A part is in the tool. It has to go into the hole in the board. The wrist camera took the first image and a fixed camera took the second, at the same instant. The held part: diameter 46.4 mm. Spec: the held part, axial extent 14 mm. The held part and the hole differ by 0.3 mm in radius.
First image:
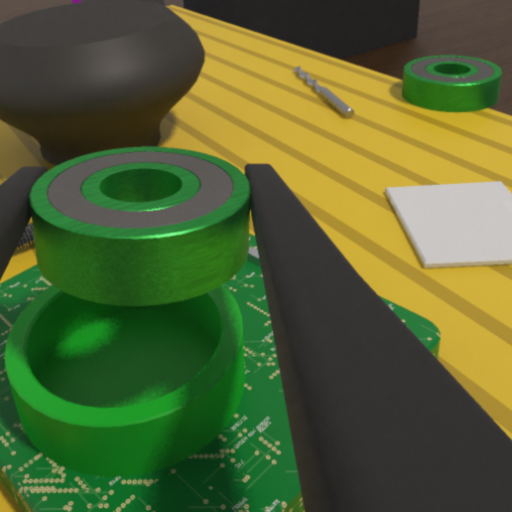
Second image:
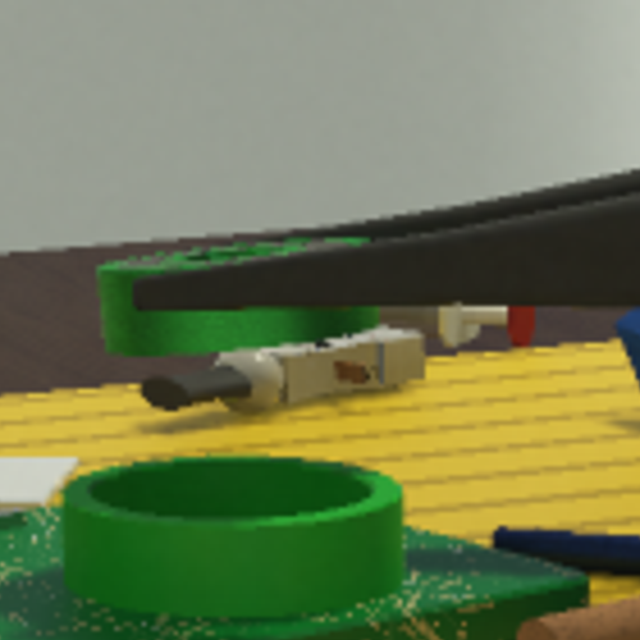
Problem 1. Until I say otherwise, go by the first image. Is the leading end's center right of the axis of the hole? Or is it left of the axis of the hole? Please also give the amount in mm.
7.1 mm right
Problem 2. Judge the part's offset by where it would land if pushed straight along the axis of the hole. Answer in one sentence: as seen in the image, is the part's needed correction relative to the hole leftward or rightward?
Its needed correction is leftward.
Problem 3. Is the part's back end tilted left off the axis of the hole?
No
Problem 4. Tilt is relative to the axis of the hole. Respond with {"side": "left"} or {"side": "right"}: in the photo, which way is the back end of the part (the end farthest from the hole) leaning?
{"side": "right"}
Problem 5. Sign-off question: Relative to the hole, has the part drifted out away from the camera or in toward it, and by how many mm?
In toward the camera, 3.0 mm
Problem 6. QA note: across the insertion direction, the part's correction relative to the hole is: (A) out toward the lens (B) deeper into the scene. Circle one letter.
B
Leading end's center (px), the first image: [143, 244]
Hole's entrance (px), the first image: [124, 327]
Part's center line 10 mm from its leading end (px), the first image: [141, 203]
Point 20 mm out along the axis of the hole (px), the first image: [113, 258]
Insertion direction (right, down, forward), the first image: [0.09, 0.89, 0.44]
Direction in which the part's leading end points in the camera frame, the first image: [0.01, 0.93, 0.36]
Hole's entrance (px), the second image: [230, 488]
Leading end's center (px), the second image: [241, 337]
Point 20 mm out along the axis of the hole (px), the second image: [227, 372]
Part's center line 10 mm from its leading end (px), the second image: [235, 279]
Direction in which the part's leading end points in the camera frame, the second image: [0.11, 0.99, 0.02]
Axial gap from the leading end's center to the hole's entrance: 24.6 mm
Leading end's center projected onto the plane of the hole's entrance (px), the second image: [245, 479]
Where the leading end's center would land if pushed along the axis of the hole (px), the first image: [154, 330]
